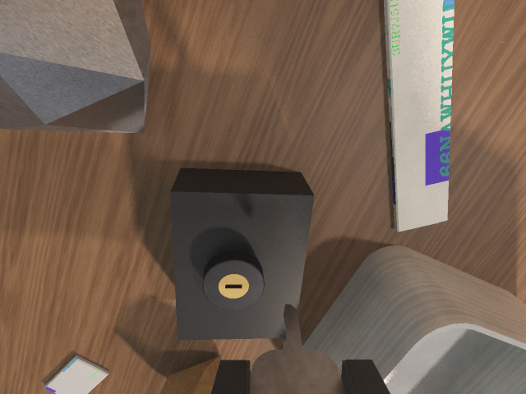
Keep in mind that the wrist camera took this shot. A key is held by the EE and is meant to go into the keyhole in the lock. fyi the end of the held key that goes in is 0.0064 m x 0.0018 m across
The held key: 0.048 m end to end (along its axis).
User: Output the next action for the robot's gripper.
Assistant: Tilt the key's tail end 5° right and 4° away from the camera, pivoting on its tip. Turn it 4° clockwise, as seen from its tail end. Move the key 20.2 mm left and 3.0 mm towards the camera. Then slide it straight in.
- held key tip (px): (287,306)
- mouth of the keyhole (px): (233,286)
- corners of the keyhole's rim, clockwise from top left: (225,284), (242,284), (241,288), (225,288)
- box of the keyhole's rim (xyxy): [225, 284, 242, 288]
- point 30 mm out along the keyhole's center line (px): (234,346)
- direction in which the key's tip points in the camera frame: [0.00, -0.35, 0.94]
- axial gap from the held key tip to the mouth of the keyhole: 11.8 mm
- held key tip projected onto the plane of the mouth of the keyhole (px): (283,286)
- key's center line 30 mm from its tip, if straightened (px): (303,377)
